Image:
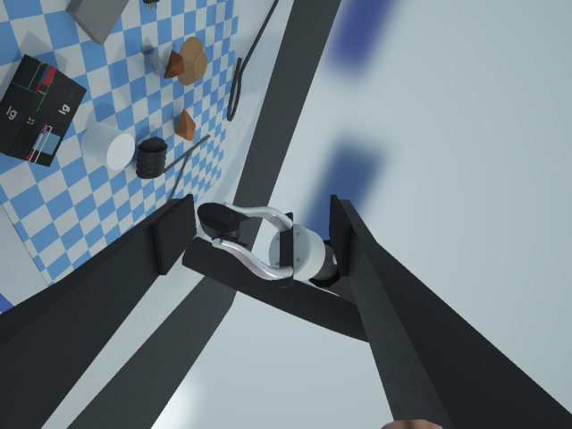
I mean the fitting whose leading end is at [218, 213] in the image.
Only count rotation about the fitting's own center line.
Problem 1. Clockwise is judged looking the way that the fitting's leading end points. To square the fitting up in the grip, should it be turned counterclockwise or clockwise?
Clockwise

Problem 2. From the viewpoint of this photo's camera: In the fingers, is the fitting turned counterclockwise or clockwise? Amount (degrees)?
24 degrees clockwise

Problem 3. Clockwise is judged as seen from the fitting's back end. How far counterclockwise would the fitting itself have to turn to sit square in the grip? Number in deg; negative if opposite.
-24
